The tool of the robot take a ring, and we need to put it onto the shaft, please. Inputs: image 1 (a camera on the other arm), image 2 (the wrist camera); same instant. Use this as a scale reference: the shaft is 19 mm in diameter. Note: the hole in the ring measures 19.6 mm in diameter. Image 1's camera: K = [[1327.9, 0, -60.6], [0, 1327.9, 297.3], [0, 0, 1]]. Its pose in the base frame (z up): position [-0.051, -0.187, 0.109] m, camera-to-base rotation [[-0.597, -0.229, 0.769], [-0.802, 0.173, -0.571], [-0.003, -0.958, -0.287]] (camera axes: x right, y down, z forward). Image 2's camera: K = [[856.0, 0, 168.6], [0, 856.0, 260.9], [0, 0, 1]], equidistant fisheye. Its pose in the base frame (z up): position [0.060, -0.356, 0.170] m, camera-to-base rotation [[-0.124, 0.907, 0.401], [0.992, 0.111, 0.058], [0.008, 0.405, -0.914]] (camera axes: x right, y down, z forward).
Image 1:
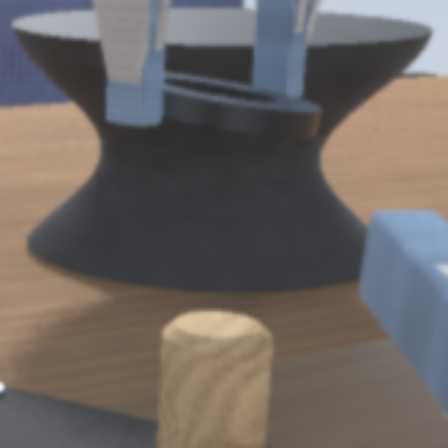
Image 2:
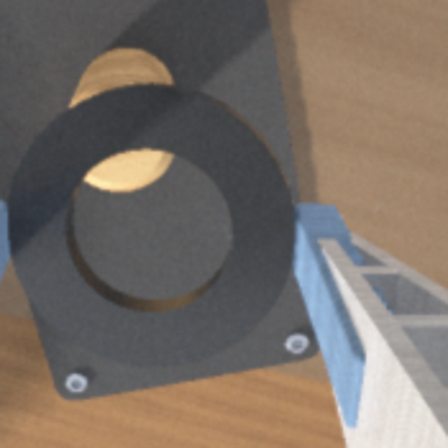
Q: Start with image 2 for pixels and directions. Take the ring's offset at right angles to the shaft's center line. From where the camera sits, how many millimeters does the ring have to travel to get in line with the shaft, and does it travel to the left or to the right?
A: 5.8 mm, to the left
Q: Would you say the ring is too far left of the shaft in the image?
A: No
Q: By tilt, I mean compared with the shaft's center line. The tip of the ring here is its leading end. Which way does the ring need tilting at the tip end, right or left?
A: Left
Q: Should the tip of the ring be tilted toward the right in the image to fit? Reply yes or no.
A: no
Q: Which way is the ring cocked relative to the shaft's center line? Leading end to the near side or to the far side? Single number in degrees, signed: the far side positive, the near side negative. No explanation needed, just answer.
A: 5.3
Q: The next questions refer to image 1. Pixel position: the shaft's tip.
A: [217, 324]
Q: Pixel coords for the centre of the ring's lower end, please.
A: [210, 115]
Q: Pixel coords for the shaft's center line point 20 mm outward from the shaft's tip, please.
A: [224, 212]
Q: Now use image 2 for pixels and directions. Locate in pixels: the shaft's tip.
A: [118, 139]
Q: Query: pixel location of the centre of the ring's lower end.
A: [152, 223]
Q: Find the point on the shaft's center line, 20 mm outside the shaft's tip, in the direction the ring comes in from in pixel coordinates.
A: [112, 178]
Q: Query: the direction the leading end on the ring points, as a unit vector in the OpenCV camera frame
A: [0.11, -0.30, 0.95]
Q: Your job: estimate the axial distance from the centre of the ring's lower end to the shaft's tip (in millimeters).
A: 37.3 mm
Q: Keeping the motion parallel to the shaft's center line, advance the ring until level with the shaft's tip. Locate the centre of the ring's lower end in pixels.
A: [155, 139]
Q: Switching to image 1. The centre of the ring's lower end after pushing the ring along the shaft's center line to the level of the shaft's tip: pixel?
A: [198, 331]
